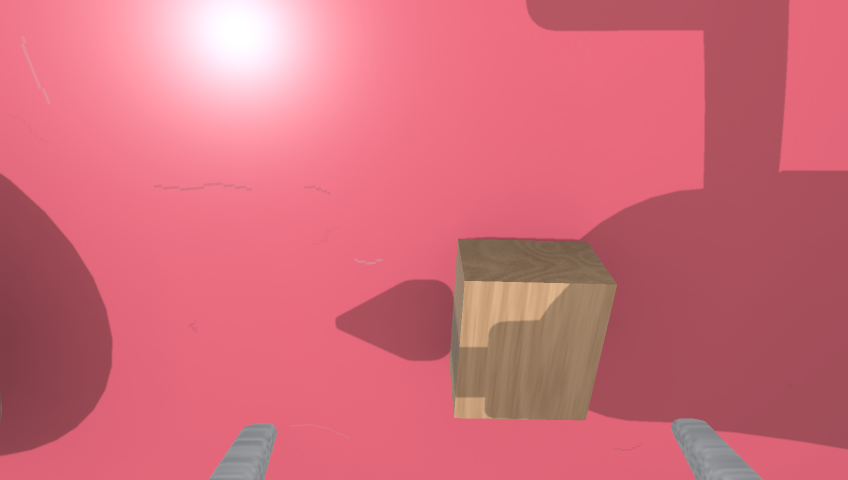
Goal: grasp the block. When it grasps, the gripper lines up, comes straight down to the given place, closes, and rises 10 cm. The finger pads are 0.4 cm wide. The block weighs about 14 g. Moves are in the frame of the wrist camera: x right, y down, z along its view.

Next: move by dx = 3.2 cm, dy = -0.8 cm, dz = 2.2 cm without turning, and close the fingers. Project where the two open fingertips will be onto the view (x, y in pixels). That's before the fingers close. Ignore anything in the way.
(438, 361) and (759, 357)

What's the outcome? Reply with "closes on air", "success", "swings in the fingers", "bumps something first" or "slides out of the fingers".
success

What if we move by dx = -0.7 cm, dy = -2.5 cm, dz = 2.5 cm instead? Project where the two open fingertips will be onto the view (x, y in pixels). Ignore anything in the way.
(278, 290) and (593, 286)

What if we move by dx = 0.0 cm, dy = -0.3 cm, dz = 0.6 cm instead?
(284, 404) and (657, 399)

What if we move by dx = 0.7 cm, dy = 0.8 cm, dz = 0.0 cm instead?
(312, 471) and (707, 466)
